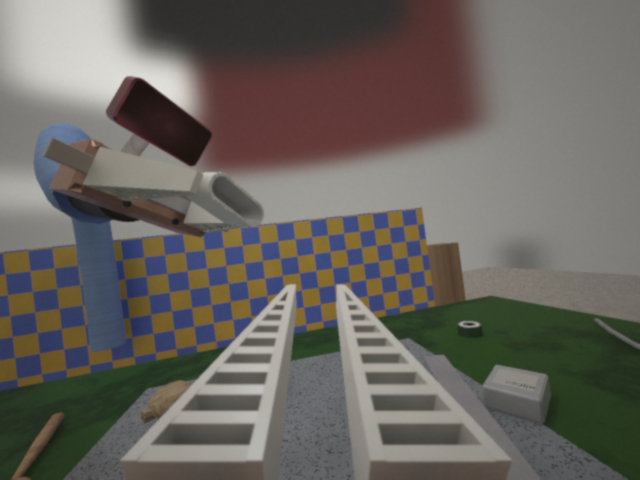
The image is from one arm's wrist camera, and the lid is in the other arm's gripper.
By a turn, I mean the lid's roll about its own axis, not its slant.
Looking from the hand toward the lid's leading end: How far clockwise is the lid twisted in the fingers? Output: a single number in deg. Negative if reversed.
-9
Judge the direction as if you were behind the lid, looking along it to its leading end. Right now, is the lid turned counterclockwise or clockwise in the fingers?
counterclockwise
